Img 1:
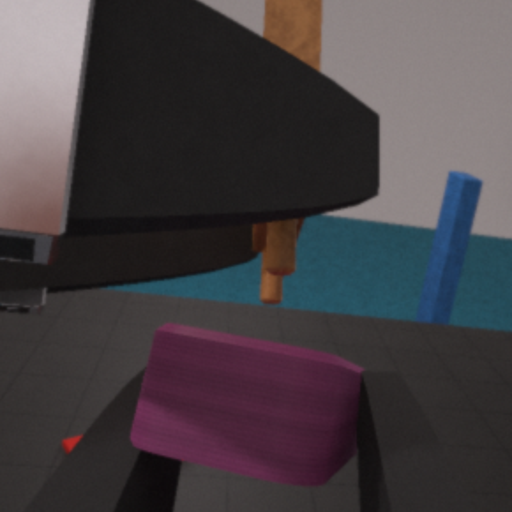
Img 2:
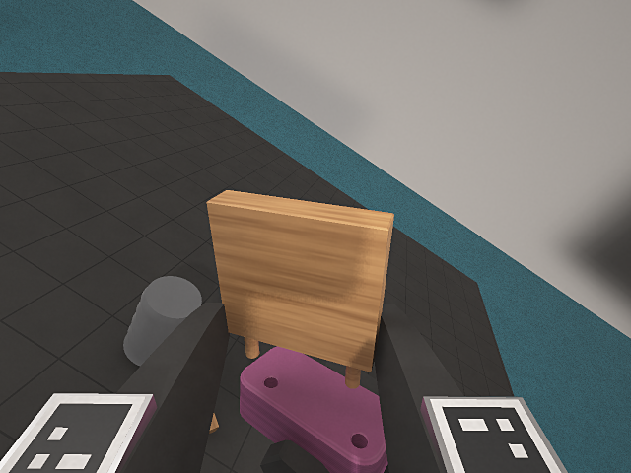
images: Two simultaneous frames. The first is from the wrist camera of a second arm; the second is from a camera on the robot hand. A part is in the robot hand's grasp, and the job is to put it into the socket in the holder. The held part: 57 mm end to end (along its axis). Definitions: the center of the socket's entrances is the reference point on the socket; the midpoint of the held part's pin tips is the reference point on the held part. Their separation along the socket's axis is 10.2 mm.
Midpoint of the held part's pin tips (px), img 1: (274, 291)
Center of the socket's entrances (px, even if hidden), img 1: (240, 341)
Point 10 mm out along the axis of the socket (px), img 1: (252, 283)
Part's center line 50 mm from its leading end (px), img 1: (286, 43)
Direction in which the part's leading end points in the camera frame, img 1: [-0.04, 0.97, -0.23]
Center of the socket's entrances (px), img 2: (311, 408)
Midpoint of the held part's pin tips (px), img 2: (300, 368)
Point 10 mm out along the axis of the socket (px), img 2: (314, 384)
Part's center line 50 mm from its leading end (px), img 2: (297, 231)
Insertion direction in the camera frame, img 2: [-0.09, 0.93, 0.35]
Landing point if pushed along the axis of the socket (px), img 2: (297, 392)
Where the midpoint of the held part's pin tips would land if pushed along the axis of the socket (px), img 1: (263, 347)
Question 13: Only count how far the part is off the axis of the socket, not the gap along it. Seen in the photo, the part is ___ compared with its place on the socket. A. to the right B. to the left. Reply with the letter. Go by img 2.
B
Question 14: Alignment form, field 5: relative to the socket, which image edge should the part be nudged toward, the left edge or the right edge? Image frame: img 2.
Right edge
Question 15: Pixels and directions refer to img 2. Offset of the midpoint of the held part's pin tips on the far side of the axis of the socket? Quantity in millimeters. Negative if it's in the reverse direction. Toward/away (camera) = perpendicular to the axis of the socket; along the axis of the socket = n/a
5.7
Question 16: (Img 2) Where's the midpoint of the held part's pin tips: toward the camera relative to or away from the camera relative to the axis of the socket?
Away
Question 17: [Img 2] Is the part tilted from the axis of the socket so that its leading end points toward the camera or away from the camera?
Away
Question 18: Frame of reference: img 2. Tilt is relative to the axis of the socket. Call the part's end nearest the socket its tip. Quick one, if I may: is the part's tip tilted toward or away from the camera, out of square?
Away
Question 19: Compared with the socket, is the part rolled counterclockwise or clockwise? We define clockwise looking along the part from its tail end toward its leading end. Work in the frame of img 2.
Counterclockwise
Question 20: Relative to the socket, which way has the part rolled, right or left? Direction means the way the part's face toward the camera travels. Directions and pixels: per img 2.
Right
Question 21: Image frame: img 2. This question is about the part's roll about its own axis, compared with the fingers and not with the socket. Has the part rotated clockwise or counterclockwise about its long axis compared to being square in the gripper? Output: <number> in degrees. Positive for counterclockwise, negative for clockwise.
-19
